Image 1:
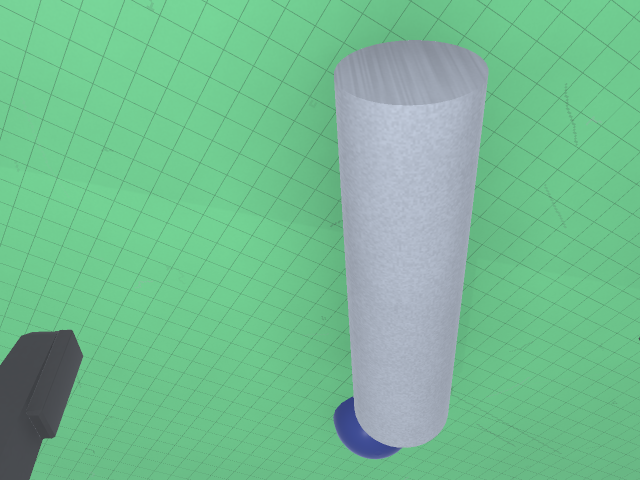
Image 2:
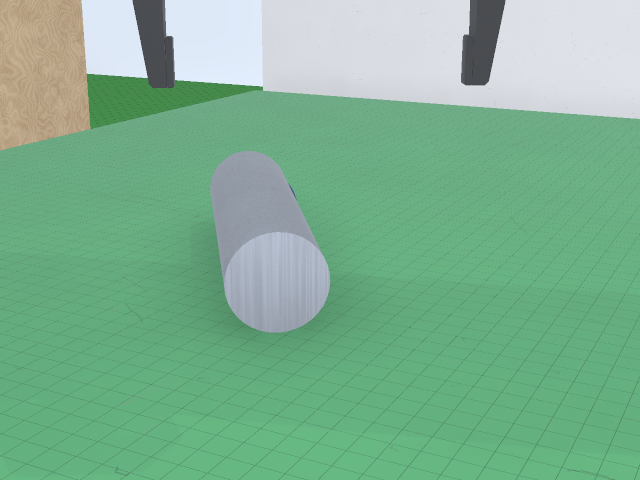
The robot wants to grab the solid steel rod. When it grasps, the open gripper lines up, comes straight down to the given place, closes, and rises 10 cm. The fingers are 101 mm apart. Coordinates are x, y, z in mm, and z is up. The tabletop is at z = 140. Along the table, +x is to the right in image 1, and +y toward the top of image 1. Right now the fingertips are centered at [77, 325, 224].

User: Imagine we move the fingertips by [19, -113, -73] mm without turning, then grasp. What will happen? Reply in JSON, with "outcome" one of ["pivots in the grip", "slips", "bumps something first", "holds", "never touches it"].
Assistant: {"outcome": "pivots in the grip"}
